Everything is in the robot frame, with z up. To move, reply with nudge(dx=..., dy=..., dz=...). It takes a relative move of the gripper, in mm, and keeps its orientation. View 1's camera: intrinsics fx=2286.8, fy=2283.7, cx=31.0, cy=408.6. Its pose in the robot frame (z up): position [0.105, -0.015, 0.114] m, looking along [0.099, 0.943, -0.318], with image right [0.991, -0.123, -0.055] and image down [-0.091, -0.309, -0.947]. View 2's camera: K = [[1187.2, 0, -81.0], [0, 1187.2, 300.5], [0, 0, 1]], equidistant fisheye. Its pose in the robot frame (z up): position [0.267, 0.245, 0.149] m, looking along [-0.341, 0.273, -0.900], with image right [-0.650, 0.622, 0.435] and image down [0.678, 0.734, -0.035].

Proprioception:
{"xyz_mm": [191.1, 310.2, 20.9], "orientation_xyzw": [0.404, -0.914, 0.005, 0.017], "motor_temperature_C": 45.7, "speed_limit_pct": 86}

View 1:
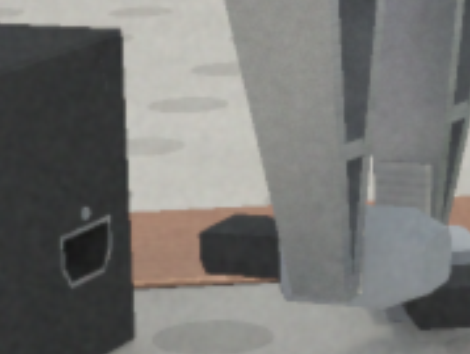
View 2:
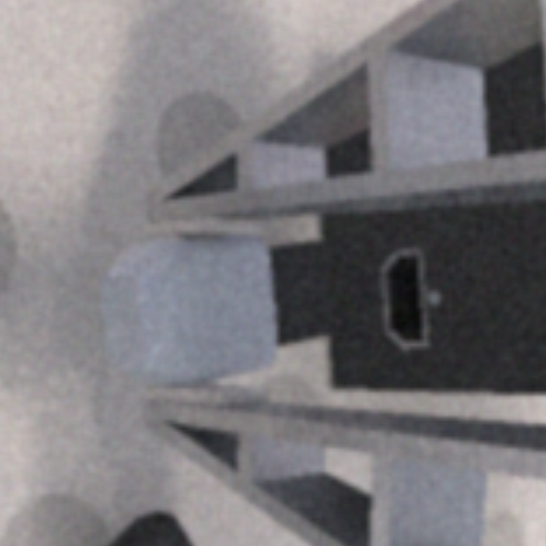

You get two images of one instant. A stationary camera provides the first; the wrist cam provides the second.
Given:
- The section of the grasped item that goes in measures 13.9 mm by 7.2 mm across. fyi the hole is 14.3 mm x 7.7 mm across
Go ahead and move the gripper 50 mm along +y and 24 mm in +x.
nudge(dx=24.0, dy=50.0, dz=0.0)

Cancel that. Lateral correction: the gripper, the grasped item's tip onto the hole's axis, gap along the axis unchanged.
nudge(dx=2.0, dy=2.5, dz=-4.4)
